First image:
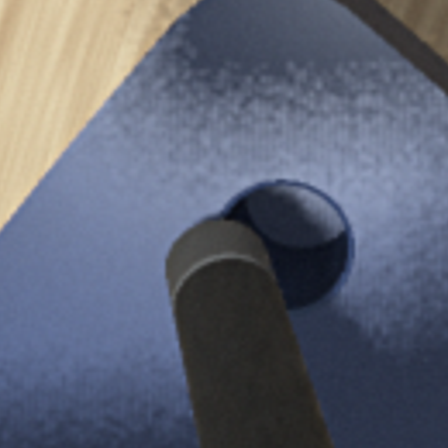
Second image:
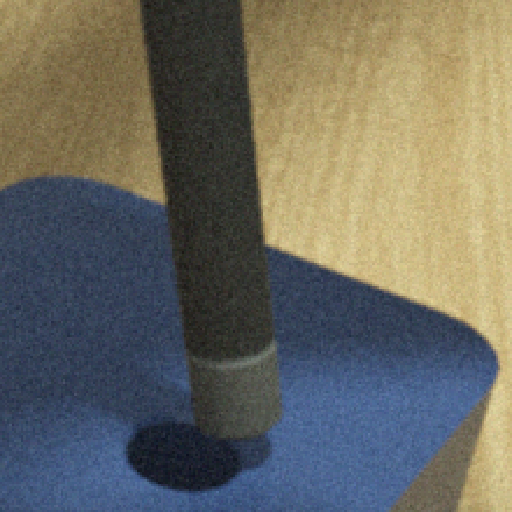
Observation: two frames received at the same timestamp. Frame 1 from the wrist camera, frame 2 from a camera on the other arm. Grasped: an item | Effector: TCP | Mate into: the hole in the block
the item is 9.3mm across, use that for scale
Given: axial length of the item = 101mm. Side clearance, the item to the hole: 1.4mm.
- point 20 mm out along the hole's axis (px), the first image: (262, 303)
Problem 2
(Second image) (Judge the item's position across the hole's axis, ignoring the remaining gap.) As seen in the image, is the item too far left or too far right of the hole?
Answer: Too far right
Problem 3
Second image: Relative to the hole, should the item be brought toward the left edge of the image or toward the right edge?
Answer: It should be brought toward the left edge.
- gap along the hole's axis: 3 mm
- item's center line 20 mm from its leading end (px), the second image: (218, 249)
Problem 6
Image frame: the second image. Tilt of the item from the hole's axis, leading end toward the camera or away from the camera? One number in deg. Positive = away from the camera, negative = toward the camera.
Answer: -5.9
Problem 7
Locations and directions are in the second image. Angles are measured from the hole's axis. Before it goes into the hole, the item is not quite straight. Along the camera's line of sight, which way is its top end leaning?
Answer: Away from the camera
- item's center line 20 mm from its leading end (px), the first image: (241, 358)
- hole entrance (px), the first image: (281, 249)
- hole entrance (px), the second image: (183, 451)
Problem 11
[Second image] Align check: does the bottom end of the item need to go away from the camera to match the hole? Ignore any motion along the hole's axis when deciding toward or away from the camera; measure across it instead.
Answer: no
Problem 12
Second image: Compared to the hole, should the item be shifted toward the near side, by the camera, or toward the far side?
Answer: Toward the near side, 2 mm.
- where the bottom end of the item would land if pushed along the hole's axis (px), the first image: (219, 254)
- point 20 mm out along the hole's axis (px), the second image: (208, 292)
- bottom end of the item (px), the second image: (239, 424)
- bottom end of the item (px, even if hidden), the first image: (215, 262)
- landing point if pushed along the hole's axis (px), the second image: (234, 448)
